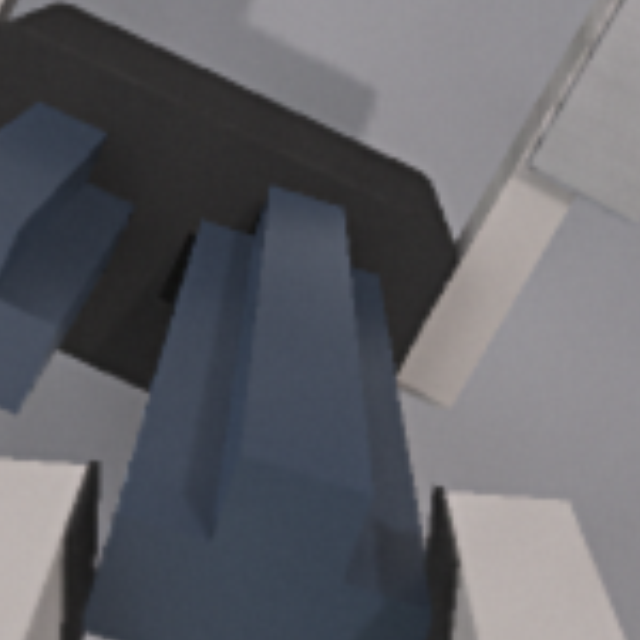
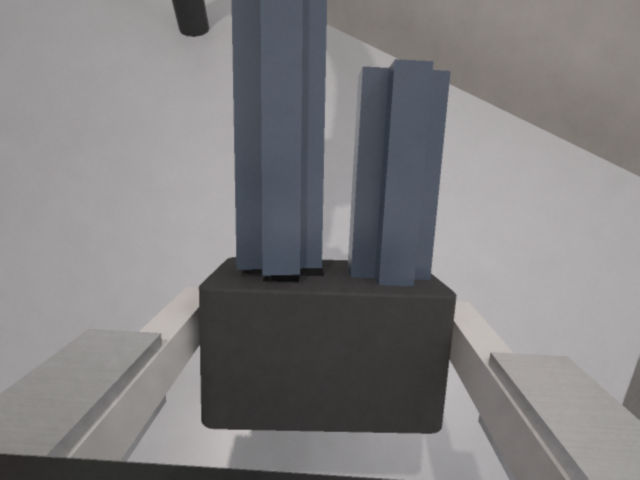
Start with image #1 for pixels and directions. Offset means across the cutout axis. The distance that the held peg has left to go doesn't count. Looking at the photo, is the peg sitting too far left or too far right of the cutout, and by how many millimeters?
Too far right, 4.0 mm

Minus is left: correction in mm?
-4.0 mm

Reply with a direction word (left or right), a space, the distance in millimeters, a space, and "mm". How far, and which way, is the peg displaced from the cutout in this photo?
right 4.0 mm

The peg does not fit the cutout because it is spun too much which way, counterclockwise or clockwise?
counterclockwise

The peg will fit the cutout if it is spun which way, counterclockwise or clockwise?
clockwise

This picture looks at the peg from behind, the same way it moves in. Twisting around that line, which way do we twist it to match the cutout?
Clockwise.

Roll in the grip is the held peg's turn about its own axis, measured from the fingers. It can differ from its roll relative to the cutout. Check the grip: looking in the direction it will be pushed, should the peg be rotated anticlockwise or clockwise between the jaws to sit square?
It should be rotated anticlockwise between the jaws.

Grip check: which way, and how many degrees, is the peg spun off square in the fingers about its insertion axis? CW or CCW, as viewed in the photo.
CW 14°

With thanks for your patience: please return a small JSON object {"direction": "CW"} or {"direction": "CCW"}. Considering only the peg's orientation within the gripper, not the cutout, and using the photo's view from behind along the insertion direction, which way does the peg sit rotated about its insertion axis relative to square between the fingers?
{"direction": "CW"}

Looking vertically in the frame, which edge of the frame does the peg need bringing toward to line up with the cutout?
The bottom edge
